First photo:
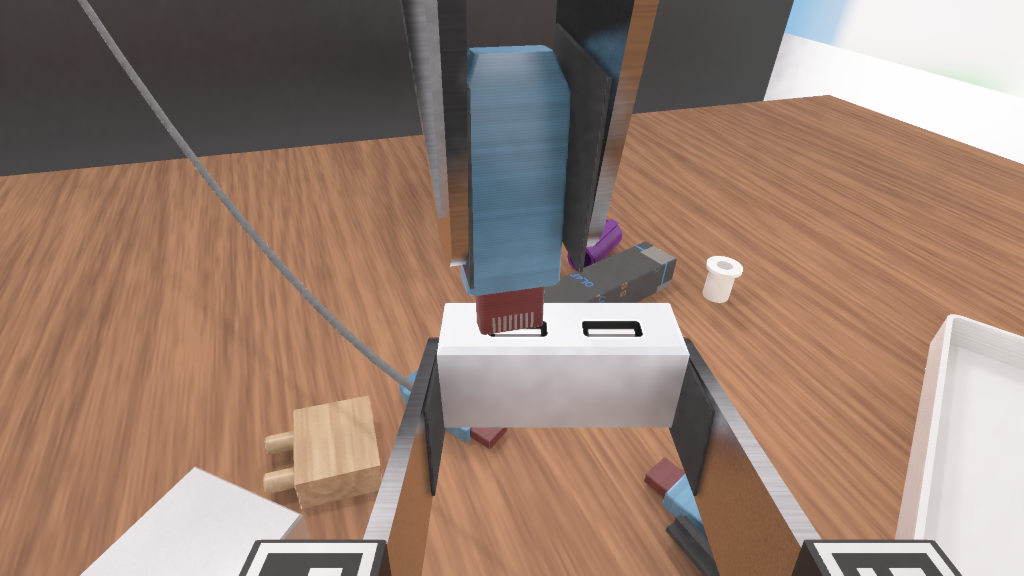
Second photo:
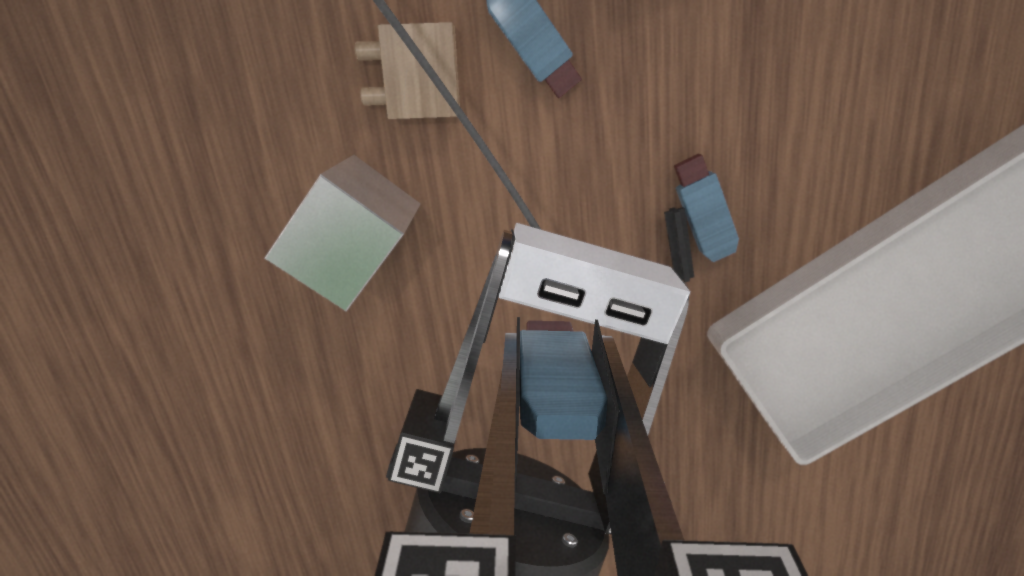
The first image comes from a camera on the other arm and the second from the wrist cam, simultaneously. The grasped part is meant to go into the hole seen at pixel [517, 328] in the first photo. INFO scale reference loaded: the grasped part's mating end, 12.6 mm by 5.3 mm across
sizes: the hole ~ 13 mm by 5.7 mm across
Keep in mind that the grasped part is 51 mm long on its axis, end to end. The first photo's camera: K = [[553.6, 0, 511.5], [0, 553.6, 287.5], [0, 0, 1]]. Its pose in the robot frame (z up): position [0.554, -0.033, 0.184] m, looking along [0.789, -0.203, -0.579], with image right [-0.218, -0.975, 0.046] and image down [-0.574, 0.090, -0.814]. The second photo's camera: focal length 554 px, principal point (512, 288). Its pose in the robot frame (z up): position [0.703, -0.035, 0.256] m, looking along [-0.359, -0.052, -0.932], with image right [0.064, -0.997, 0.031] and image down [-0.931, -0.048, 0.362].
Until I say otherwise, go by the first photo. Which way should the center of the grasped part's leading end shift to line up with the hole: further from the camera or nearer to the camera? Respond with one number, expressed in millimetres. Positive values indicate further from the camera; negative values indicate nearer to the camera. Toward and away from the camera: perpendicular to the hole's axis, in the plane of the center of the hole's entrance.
8.5
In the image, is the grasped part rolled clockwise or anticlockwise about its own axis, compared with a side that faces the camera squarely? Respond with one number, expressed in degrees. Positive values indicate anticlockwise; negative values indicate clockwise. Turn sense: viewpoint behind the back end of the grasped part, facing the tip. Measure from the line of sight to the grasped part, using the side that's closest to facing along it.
14.7
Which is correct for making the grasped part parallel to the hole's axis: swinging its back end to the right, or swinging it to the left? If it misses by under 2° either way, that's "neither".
neither
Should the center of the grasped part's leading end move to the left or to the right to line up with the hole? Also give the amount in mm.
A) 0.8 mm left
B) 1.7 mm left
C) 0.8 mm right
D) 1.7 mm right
D
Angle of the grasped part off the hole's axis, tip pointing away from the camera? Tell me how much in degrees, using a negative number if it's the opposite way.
-2.8
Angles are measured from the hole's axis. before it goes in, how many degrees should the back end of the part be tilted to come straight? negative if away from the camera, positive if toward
+2.8°
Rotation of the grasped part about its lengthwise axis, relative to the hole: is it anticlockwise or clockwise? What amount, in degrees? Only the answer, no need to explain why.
anticlockwise, 14.7°
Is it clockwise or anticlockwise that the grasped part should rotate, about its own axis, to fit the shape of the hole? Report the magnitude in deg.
clockwise, 14.7°
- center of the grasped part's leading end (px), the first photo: (509, 323)
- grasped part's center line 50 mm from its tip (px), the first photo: (510, 54)
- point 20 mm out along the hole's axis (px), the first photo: (518, 251)
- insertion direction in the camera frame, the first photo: [0.00, 0.81, 0.58]
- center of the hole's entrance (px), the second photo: (561, 293)
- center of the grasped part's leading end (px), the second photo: (548, 329)
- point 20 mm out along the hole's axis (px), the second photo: (567, 321)
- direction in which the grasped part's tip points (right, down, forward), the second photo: [-0.01, -0.31, 0.95]
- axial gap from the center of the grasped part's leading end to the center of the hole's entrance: 8.3 mm
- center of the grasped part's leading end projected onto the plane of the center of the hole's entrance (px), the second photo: (547, 317)
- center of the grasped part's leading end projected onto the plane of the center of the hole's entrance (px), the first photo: (509, 355)
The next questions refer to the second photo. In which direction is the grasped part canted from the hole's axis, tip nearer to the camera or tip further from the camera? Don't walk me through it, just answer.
further
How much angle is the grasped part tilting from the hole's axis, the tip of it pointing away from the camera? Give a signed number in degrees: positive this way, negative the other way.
2.4
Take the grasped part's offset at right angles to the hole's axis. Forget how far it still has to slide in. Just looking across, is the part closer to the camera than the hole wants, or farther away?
farther away
